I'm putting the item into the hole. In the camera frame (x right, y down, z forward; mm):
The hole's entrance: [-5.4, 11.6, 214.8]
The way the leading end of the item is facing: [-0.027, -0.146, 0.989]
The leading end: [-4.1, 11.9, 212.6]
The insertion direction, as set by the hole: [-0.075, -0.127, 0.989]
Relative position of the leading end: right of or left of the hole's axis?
right
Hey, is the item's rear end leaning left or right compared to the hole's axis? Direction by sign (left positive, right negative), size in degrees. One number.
+3
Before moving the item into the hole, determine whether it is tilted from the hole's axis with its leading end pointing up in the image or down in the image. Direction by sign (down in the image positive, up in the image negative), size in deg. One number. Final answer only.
-1
